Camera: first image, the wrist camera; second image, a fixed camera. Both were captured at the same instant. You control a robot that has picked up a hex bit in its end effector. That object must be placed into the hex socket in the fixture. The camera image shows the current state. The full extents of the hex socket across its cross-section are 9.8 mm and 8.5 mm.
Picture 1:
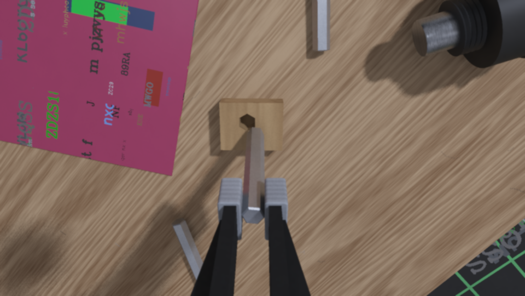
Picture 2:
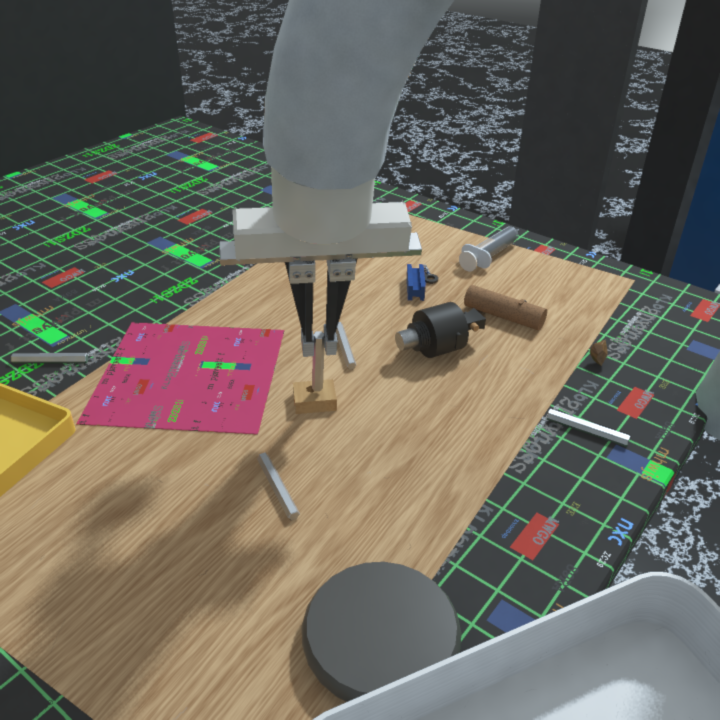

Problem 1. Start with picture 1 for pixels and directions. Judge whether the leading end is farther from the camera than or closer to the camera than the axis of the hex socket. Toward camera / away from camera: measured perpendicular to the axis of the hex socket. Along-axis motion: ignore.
Farther

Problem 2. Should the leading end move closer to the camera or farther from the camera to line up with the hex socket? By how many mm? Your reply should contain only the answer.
Closer, 4.2 mm

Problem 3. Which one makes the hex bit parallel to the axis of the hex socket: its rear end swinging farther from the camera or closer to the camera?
Closer

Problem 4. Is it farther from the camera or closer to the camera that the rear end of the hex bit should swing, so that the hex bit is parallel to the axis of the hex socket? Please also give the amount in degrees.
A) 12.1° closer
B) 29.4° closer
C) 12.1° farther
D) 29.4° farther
A

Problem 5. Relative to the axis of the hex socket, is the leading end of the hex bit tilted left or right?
Left

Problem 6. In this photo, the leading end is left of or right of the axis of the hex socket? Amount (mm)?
Right, 5.3 mm

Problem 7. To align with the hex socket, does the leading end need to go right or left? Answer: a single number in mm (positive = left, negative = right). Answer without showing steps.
5.3

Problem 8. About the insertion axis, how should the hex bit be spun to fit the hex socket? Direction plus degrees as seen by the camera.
CW 23.5°
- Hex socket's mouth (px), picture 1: (247, 122)
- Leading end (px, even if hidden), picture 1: (255, 133)
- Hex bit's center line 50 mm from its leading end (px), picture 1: (253, 192)
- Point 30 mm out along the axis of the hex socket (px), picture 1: (243, 139)
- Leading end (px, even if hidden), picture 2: (317, 388)
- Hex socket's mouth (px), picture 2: (311, 389)
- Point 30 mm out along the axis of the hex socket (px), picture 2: (310, 360)
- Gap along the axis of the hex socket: 4.3 mm
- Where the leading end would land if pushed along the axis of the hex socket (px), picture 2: (317, 392)
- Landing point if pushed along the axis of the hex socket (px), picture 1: (255, 131)
